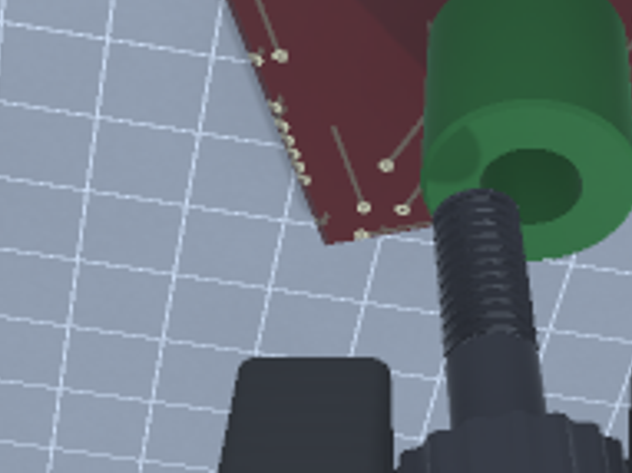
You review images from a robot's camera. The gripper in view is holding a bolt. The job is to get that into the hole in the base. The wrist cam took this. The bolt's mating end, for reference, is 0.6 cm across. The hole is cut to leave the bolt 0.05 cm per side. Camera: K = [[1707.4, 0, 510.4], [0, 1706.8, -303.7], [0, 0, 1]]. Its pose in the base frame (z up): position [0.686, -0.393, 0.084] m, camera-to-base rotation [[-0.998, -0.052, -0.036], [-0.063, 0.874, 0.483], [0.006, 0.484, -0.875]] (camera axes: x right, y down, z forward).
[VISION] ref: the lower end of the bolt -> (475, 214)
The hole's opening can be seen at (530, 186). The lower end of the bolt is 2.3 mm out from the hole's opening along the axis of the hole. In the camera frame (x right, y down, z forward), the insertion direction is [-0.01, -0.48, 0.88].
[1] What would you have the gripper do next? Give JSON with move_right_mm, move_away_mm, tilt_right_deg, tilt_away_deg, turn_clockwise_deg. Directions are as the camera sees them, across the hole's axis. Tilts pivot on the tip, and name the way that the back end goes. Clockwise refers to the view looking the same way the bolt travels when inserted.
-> {"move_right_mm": 3.7, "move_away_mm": -0.2, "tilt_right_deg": -6, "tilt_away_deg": -7, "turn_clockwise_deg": 0}
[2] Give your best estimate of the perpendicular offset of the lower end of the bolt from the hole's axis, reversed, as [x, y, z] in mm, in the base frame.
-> [-3.7, -0.4, 0.0]
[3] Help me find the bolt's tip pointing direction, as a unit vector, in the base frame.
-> [0.11, -0.12, -0.99]
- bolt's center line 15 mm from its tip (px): (499, 424)
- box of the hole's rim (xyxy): [479, 148, 582, 224]
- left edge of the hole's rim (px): (478, 187)
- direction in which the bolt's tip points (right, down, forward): [-0.11, -0.58, 0.80]
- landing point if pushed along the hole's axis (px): (475, 189)
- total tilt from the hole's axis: 9.3°
